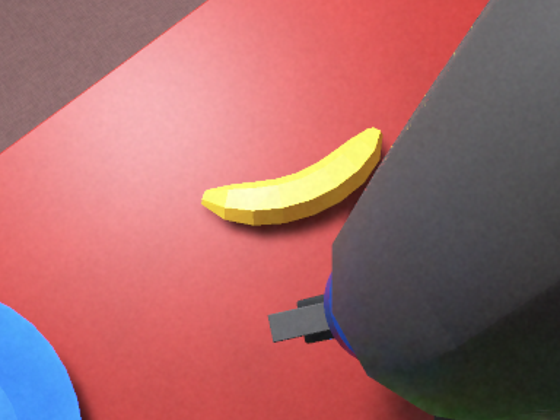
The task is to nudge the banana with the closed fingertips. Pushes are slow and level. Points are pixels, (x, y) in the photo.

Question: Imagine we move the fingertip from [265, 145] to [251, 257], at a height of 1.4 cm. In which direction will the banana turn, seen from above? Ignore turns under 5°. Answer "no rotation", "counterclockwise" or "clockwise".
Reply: counterclockwise
